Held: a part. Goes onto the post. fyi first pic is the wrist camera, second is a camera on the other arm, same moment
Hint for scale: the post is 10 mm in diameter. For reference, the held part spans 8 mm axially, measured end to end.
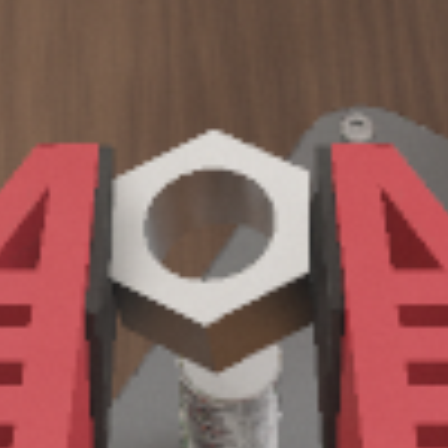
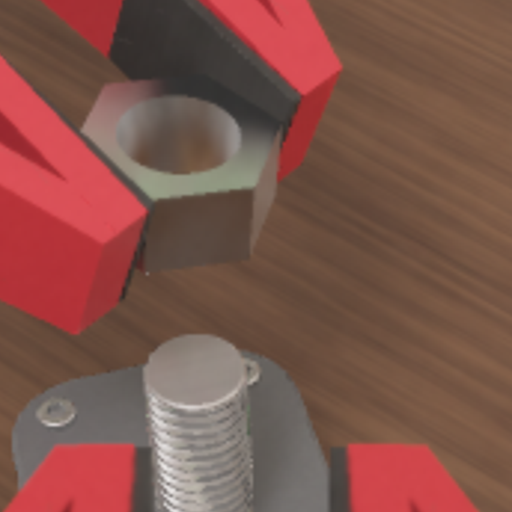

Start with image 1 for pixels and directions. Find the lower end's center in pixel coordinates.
(220, 277)
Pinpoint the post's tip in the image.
(230, 355)
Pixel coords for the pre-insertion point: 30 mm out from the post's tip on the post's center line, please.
(232, 184)
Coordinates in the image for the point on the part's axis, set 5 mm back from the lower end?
(214, 246)
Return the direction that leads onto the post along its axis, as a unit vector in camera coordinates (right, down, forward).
[0.00, 0.59, 0.81]
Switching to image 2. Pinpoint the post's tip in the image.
(195, 369)
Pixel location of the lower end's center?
(174, 209)
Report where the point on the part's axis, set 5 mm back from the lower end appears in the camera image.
(176, 165)
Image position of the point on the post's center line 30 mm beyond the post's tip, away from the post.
(177, 131)
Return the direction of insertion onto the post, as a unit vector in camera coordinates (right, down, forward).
[0.03, 0.68, 0.74]
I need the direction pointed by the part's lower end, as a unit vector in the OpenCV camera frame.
[-0.06, 0.72, 0.69]
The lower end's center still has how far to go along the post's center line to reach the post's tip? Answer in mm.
19 mm
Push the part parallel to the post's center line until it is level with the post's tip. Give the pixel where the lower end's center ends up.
(185, 352)
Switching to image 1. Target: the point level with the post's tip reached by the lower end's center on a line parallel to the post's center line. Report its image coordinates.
(220, 376)
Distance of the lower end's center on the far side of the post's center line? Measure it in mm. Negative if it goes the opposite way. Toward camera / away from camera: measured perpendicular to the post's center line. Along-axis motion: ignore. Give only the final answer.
-2
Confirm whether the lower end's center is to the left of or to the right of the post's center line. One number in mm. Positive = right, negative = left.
-1
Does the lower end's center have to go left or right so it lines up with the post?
Right
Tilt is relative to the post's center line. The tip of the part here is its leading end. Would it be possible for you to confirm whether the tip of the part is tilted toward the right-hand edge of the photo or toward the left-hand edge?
It is tilted toward the right-hand edge.
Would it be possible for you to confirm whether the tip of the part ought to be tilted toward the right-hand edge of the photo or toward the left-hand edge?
It ought to be tilted toward the left-hand edge.
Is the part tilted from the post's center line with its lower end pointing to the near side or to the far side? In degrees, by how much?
Near side, 2°
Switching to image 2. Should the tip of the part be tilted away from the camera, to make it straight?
Yes
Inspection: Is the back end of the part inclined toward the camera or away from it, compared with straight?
The back end is inclined 3° away from the camera.
